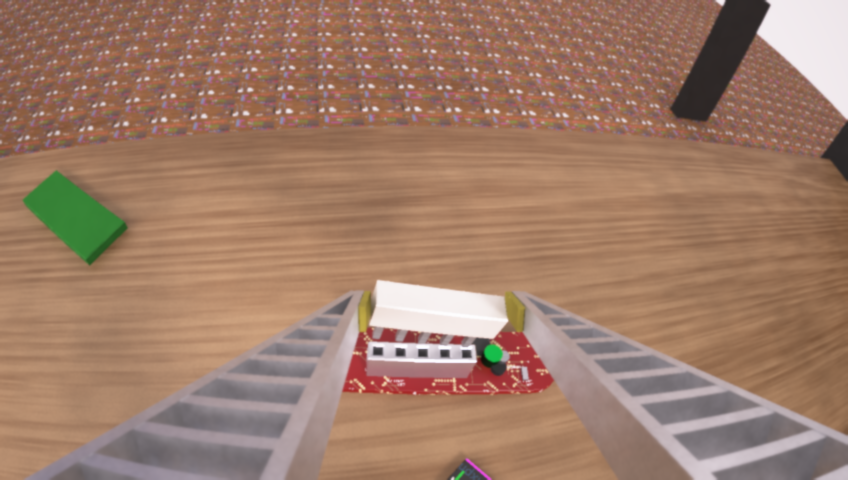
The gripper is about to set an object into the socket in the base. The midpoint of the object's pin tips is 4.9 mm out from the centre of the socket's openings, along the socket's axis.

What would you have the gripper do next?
Tilt the object's top 6.1° to the left and 2.1° nearer to the camera, pivoting on its bottom. Move the object 1.9 mm to the right and 1.5 mm nearer to the camera. Then slide it straight in.

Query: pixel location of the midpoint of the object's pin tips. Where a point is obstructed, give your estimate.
[421, 340]

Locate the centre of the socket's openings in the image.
[423, 351]

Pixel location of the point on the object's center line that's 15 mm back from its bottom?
[433, 320]

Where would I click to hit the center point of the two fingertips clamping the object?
[438, 302]

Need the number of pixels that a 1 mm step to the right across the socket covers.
2.8

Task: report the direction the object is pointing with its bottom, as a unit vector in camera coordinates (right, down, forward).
[-0.25, 0.61, 0.75]

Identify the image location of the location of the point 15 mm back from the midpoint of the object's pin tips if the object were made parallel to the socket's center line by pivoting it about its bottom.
[428, 320]

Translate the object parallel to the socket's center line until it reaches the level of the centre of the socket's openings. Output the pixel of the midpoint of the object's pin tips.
[419, 346]

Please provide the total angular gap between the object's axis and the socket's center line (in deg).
6.4
